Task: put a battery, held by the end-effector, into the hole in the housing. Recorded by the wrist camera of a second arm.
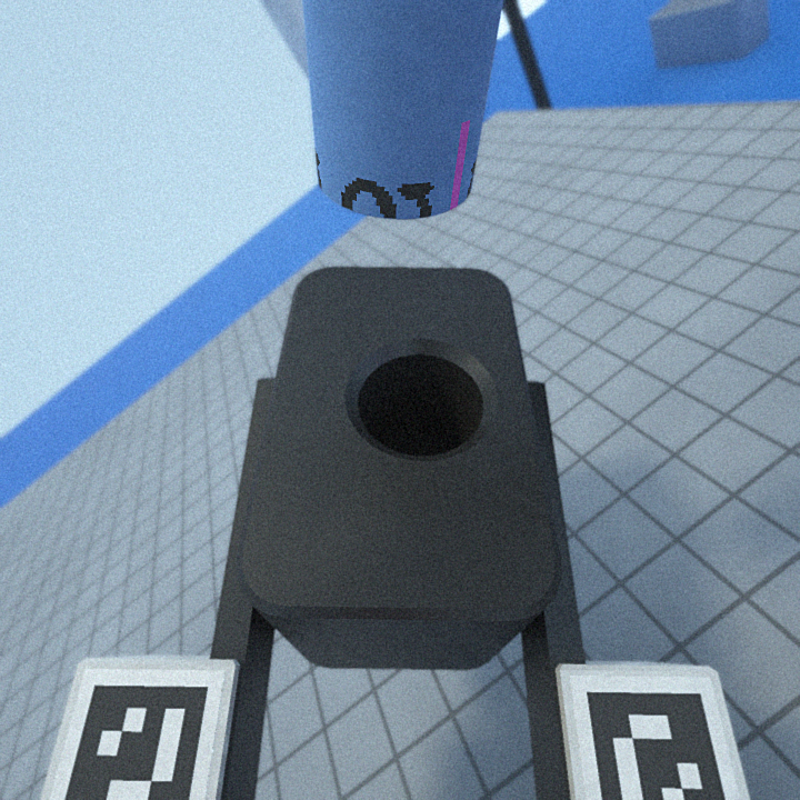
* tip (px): (395, 182)
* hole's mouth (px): (421, 394)
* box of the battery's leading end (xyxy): [317, 149, 471, 223]
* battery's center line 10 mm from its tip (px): (400, 54)
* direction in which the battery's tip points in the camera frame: [-0.05, 0.64, 0.77]
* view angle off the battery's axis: 64 deg
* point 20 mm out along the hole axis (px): (429, 267)
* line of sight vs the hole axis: 37 deg
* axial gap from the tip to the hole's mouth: 25.3 mm
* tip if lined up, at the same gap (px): (433, 217)
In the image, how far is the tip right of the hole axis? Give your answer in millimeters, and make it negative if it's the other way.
-3.5
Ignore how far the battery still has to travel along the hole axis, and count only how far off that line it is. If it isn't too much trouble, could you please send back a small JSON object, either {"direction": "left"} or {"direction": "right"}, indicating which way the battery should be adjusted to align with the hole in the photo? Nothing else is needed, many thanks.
{"direction": "right"}
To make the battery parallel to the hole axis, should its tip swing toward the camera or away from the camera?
away
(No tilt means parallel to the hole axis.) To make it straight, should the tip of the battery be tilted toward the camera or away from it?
The tip should be tilted 4° away from the camera.
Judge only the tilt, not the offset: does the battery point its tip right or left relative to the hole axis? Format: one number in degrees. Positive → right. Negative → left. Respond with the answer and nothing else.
-2
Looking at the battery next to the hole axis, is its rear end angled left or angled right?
right
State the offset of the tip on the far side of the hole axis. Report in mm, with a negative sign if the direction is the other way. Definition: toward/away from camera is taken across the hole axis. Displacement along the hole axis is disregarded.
5.5
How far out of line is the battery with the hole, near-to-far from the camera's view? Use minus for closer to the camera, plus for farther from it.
+5.5 mm
